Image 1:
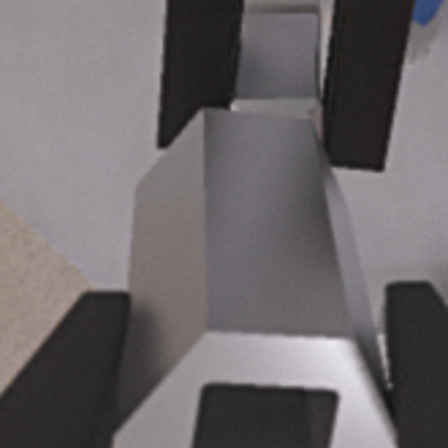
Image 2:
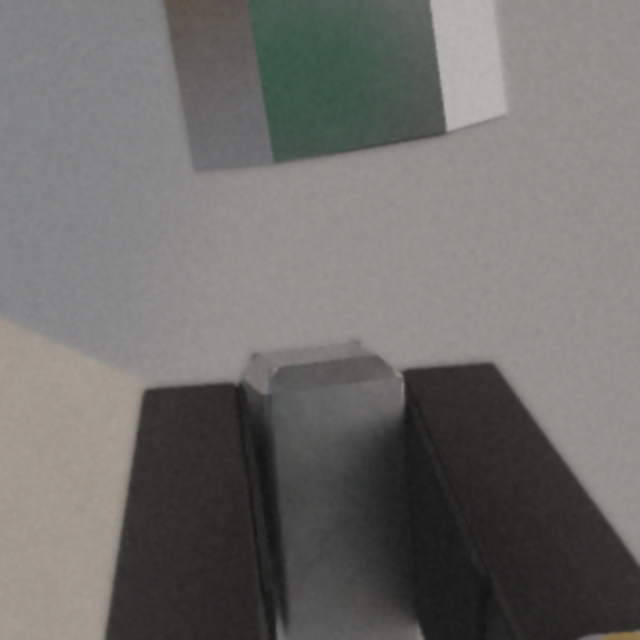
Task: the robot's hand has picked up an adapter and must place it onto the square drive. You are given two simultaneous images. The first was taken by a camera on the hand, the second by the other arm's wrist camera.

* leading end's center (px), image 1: x=243, y=194
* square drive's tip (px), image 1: x=276, y=145
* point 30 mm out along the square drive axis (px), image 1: x=272, y=261
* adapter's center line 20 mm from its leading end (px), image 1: x=249, y=281
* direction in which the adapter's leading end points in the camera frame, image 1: [-0.16, -0.31, 0.94]
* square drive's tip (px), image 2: x=316, y=353
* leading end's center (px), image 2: x=349, y=145
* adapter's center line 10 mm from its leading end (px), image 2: x=331, y=25
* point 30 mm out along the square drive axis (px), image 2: x=287, y=5
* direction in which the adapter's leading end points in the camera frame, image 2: [0.17, 0.95, 0.26]
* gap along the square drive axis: 17.9 mm
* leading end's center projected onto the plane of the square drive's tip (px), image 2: x=365, y=351
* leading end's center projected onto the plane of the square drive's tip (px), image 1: x=248, y=131
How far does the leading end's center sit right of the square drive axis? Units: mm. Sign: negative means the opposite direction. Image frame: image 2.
4.3
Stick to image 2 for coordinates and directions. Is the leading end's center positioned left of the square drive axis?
no
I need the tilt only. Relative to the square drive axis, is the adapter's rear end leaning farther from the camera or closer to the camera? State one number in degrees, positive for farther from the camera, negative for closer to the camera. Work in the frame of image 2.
-1
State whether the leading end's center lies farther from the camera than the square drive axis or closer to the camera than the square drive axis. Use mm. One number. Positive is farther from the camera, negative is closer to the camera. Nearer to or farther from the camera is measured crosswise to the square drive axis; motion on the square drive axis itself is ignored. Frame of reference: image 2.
-1.4
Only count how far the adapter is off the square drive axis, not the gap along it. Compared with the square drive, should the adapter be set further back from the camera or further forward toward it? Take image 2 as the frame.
Further back
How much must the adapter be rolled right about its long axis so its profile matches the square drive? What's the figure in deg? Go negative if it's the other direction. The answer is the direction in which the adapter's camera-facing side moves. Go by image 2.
10
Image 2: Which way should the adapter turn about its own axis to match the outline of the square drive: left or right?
right
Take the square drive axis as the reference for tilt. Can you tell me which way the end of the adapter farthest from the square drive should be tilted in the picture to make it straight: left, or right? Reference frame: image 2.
Right
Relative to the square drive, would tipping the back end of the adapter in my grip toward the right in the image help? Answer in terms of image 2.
Yes
